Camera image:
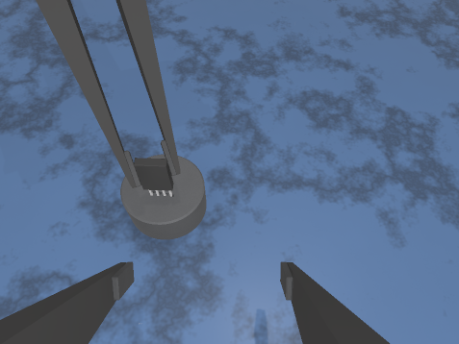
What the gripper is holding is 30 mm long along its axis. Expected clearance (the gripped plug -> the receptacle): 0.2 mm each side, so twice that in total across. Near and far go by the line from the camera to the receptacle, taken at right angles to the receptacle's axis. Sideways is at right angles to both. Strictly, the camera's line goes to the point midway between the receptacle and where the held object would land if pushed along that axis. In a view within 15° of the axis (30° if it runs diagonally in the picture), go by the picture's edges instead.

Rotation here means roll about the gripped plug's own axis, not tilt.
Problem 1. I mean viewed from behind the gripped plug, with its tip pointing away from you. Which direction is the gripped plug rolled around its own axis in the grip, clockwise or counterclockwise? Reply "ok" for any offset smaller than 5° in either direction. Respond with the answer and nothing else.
Clockwise
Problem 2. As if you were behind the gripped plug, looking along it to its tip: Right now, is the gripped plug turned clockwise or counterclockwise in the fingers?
Clockwise
